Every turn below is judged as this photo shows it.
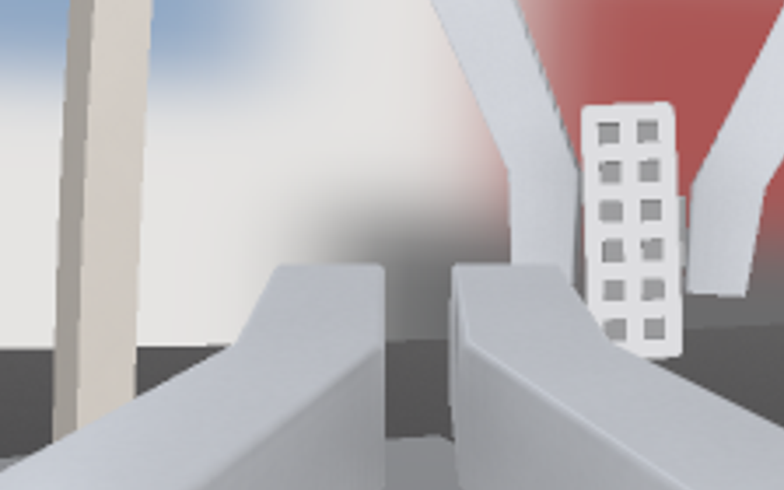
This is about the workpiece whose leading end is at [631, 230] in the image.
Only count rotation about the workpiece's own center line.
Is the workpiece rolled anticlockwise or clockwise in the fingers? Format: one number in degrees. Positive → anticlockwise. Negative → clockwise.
+6

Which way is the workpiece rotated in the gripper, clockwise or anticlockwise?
anticlockwise
